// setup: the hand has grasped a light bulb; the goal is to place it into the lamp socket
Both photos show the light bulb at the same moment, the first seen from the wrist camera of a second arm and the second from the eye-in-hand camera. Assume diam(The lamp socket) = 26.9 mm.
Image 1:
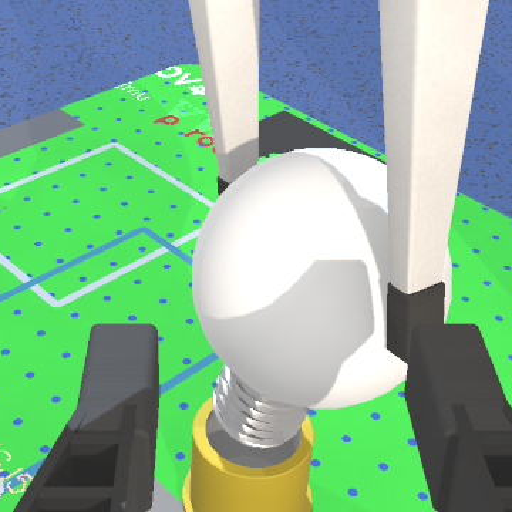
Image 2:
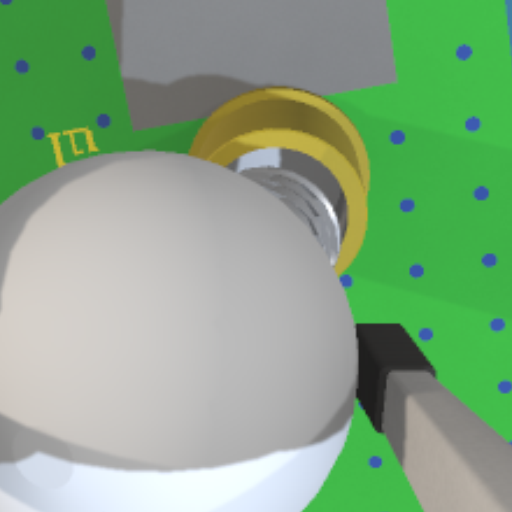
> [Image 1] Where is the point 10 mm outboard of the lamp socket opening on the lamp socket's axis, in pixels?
[256, 403]
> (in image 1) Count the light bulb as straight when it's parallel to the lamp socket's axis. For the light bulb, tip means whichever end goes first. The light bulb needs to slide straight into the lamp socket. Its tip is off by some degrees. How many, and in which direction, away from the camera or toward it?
13.1 degrees, away from the camera.
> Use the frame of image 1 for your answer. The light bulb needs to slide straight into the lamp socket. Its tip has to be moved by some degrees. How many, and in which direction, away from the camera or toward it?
13.1 degrees, toward the camera.
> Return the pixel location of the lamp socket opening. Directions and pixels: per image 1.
[253, 429]
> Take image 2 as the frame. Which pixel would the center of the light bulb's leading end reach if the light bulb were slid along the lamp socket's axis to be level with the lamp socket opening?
[274, 218]
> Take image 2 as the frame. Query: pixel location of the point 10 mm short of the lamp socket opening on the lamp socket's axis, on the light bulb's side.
[274, 233]
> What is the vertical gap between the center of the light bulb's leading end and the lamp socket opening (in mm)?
8.6 mm
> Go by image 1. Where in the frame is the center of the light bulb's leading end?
[256, 407]
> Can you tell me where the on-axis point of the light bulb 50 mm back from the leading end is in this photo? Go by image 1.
[307, 301]
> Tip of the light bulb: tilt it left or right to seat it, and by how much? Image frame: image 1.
Right by 11.1°
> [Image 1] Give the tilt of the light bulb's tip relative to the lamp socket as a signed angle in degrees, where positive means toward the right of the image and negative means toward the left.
-11.1°
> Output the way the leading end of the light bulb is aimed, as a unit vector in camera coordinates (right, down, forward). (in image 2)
[0.47, -0.33, 0.82]
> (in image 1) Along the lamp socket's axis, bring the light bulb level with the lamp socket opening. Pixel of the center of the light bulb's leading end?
[254, 429]
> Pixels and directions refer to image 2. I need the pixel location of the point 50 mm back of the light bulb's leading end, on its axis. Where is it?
[168, 335]
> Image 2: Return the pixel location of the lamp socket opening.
[274, 217]
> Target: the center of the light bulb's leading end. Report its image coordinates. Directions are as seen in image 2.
[273, 232]
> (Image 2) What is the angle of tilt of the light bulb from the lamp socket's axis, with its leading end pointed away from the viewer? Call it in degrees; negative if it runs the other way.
-0.9
